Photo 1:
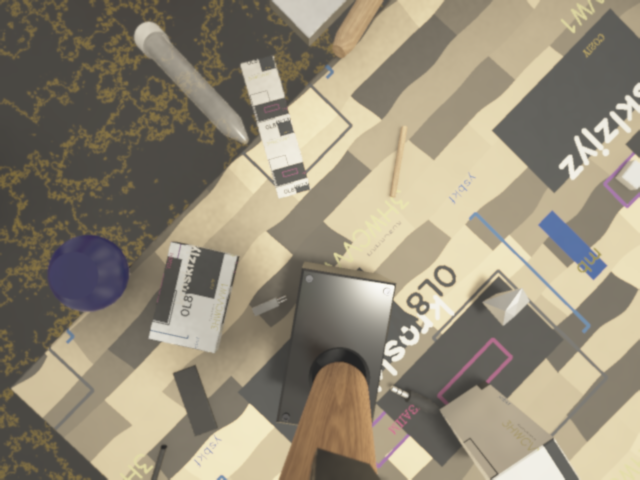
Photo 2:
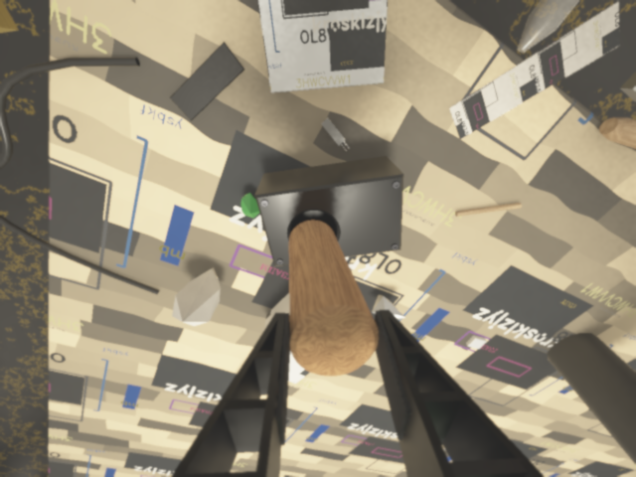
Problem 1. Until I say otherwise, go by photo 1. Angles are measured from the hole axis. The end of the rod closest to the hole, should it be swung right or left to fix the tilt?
It should be swung left.
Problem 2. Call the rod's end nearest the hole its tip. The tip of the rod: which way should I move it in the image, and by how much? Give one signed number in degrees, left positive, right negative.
7°
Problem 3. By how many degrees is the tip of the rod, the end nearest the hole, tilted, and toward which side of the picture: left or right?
7° to the right
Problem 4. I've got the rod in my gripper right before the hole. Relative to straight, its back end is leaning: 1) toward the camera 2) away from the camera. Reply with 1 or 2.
1
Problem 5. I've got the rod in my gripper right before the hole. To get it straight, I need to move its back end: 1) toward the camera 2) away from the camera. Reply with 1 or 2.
2
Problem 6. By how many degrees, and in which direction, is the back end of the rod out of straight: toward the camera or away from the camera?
8°, toward the camera
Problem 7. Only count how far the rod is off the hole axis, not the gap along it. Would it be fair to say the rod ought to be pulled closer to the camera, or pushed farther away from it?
pulled
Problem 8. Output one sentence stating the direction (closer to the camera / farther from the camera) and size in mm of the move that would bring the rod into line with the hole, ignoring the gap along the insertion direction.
Move it 1.3 mm closer to the camera.
